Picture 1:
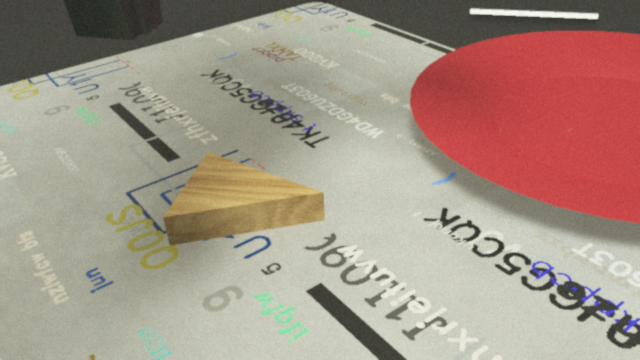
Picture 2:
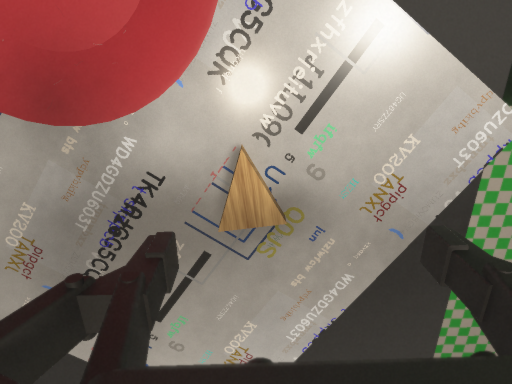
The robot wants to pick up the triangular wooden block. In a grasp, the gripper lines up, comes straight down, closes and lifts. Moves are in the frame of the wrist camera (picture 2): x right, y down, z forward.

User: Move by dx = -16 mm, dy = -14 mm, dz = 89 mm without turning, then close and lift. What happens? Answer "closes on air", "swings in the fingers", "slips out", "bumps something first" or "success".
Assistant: success

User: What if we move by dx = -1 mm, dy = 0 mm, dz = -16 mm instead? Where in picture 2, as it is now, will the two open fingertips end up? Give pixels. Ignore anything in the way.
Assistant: [163, 258] and [444, 252]

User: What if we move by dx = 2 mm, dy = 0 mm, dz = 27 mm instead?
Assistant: [196, 239] and [397, 234]
